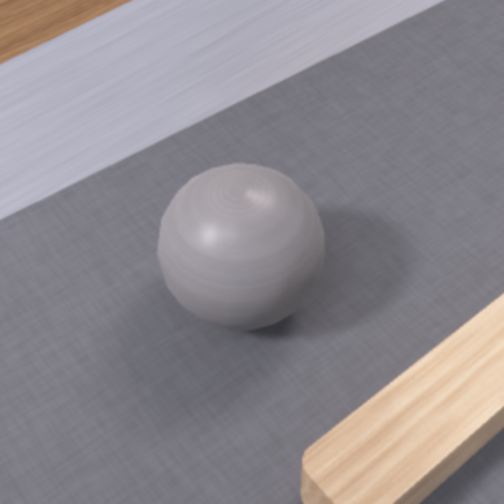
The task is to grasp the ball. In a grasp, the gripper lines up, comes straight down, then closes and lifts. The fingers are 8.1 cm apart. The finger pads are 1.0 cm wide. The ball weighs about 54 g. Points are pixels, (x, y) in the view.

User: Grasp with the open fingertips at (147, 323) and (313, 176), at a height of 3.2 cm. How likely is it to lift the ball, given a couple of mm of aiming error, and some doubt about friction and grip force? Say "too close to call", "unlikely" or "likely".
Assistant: likely
